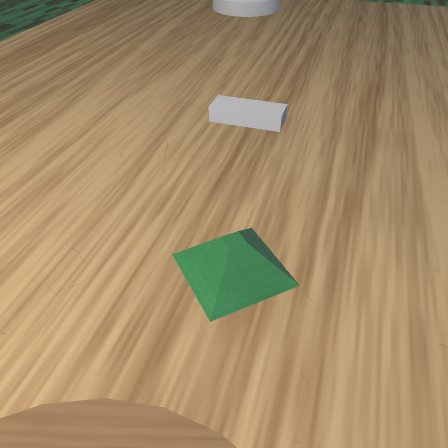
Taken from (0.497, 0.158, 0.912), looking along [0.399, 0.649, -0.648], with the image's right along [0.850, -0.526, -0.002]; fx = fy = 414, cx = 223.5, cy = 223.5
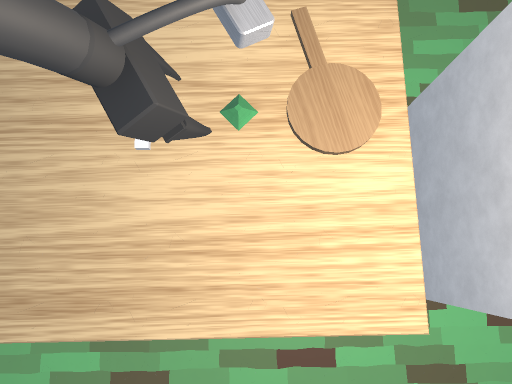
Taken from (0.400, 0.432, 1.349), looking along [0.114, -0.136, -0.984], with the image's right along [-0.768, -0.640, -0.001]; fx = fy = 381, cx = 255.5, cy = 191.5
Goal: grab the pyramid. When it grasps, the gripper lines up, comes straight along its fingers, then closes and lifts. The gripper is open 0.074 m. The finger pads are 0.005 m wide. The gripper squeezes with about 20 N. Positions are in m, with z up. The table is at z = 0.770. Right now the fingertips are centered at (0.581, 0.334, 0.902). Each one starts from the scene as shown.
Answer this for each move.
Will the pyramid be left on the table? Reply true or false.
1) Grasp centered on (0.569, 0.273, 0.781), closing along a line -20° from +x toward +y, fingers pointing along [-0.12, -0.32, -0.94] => true
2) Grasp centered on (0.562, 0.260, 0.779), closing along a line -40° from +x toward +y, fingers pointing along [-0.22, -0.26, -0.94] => true
